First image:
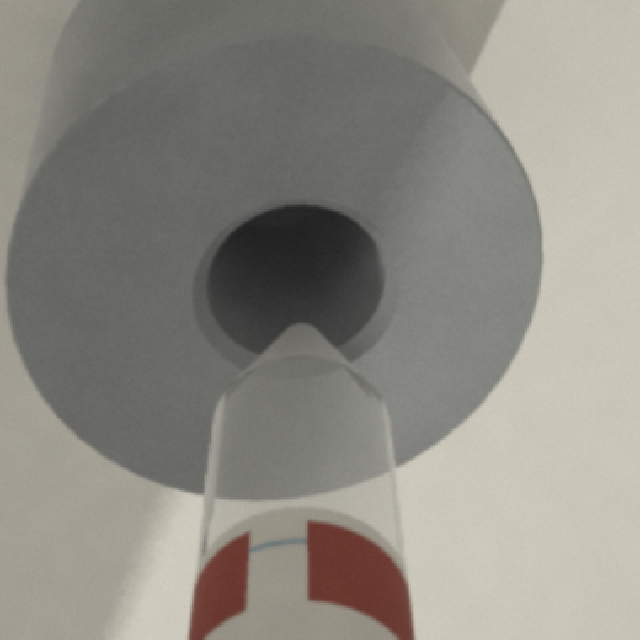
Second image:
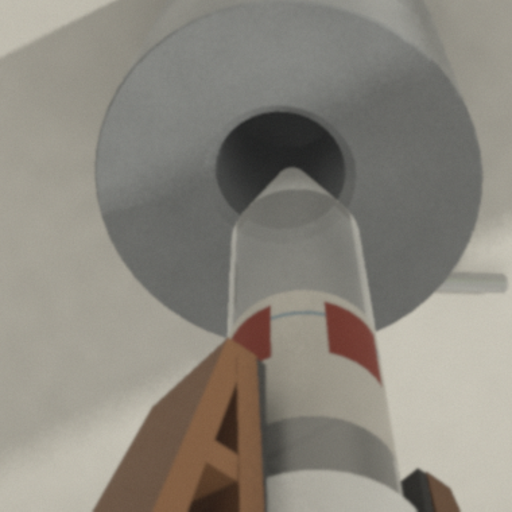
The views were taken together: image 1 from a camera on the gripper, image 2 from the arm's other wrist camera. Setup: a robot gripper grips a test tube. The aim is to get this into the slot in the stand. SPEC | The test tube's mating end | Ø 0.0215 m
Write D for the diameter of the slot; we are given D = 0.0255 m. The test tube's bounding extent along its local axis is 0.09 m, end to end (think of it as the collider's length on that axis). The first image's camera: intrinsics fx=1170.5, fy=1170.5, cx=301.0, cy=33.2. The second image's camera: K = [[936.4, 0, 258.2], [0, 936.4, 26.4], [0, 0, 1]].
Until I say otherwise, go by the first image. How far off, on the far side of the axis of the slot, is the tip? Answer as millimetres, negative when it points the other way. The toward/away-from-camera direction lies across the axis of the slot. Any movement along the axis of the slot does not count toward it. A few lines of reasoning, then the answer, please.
The first image: tip at (301, 340), slot at (297, 291)
The second image: tip at (292, 180), slot at (279, 176)
Let g be the gap along the axis, d the offset away from the first image's camera, and s the offset to the right in the first image
s ≈ -0.8 mm
In the first image it looks 6.4 mm out along the axis: 0.55 g + 0.83 d = 6.4
In the second image it looks 0.5 mm out along the axis: 0.45 g - 0.79 d - 0.41 s = 0.5
Solving: g = 6.4 mm, d = 3.4 mm
Final answer: 3.4

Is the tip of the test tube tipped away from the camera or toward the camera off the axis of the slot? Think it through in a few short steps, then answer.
Tip at (301, 340)
30 mm back along its center line: (301, 493)
If it were straight, that would be at (330, 499)
The difference has a component of 10.2 px toward the camera
At about 7.04 px/mm, that's 10.2 / 7.04 = 1.4 mm
Its back end leans asin(1.4 / 30) = 3° that way, so its tip points away from the camera
Final answer: away

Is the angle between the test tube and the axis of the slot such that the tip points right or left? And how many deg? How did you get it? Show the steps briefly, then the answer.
Tip at (301, 340)
30 mm back along its center line: (301, 493)
If it were straight, that would be at (330, 499)
The difference has a component of 28.0 px left
At about 8.94 px/mm, that's 28.0 / 8.94 = 3.1 mm
Its back end leans asin(3.1 / 30) = 6° that way, so its tip points right
Final answer: right, 6°

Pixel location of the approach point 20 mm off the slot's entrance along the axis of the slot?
(315, 381)

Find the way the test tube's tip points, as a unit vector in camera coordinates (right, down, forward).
[0.00, -0.32, 0.95]

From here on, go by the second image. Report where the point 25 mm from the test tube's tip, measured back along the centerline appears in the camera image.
(297, 264)

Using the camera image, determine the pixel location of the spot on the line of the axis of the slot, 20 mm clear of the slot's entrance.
(275, 228)

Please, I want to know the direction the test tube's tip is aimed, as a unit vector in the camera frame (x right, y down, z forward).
[0.00, -0.40, 0.92]

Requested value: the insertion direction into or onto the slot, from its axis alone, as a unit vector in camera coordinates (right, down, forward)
[0.06, -0.31, 0.95]

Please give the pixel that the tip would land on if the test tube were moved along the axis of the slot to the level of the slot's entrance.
(293, 164)

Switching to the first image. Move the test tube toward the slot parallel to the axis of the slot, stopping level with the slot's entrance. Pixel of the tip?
(296, 313)

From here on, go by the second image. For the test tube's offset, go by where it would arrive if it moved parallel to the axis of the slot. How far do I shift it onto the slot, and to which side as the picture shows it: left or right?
2.4 mm to the left

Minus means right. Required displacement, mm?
2.4 mm
